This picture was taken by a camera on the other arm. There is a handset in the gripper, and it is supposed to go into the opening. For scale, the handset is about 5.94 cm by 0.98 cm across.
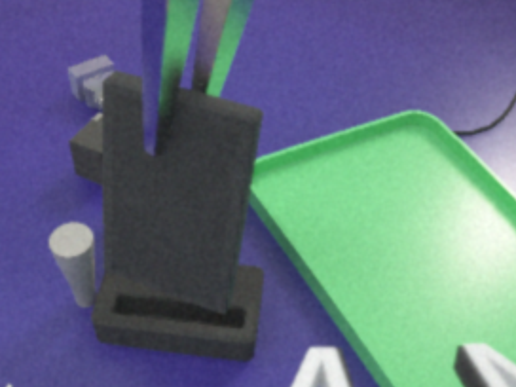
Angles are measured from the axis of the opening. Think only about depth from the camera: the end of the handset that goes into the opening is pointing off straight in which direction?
Toward the camera
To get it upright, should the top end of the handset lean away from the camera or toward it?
toward
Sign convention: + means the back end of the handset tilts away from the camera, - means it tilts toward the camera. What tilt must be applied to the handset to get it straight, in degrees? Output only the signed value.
-9
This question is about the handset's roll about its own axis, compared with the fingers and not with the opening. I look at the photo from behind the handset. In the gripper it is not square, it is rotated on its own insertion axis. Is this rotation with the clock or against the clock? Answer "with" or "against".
against
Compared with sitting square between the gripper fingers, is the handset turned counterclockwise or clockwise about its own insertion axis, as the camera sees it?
Counterclockwise
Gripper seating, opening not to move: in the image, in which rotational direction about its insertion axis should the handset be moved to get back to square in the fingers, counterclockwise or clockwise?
Clockwise
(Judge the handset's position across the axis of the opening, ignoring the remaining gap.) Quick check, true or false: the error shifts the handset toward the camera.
False
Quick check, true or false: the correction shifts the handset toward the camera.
True
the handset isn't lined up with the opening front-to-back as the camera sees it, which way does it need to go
forward, toward the camera
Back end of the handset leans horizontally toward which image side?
Right
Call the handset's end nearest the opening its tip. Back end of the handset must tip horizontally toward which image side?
Left
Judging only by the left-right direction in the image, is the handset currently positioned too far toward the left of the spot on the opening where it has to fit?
Yes
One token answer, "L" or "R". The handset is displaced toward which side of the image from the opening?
L
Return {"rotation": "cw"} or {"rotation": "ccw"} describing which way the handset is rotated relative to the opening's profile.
{"rotation": "cw"}
